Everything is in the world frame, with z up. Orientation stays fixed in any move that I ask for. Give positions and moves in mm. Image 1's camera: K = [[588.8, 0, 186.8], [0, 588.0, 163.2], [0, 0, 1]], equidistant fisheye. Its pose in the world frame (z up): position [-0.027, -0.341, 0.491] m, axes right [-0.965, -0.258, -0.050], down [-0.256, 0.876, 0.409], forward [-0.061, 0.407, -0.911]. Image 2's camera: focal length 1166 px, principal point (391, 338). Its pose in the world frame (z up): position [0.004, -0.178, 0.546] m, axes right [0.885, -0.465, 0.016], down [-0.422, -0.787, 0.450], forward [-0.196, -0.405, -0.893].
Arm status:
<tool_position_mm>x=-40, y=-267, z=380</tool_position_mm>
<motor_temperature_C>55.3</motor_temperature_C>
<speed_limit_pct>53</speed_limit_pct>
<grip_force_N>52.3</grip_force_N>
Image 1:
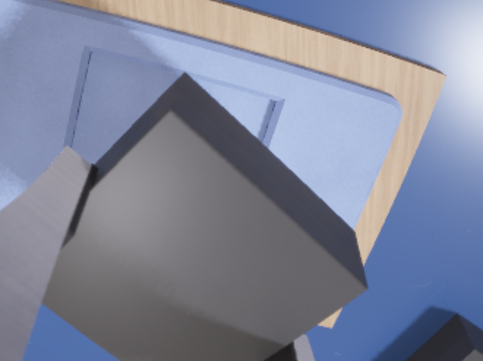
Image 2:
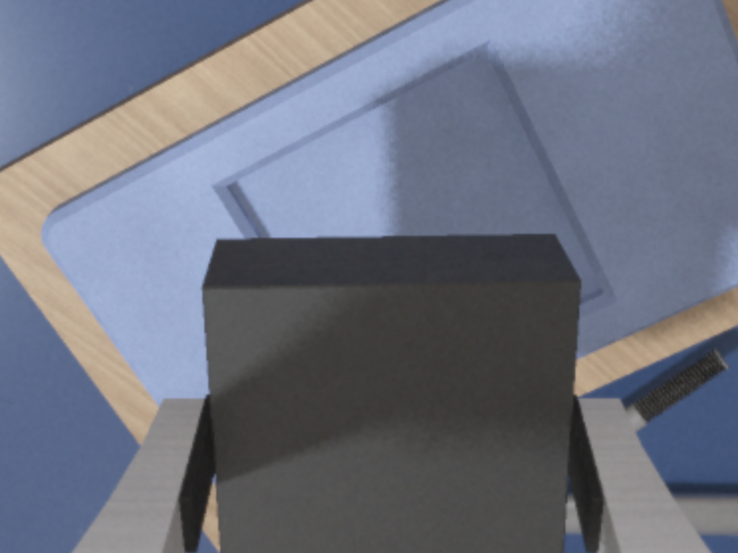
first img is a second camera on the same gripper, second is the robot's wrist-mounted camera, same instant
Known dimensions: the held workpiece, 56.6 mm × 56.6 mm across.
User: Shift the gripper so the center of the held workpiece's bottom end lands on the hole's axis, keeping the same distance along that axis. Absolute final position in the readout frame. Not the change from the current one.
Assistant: x=-29, y=-262, z=380
